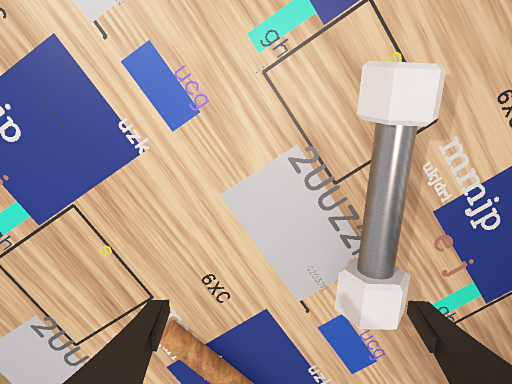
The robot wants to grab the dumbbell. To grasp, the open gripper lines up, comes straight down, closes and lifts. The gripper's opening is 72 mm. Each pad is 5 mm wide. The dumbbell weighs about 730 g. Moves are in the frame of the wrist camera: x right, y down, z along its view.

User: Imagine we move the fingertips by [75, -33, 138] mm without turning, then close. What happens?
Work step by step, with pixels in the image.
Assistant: Open fingertips: [331, 194] and [444, 194]
Their height above the table: 19 mm
Way in: clear.
The fingers overlap it by 14 mm from their tips.
Width at the pads: 24 mm
Once gripped, the pads press on it head-on.
Weight: about 730 g
Center of mass: [385, 200], 3 mm horizontally from the middle of where it's gripped
The pads can hold that.
Answer: It's held firmly, and lifts cleanly.
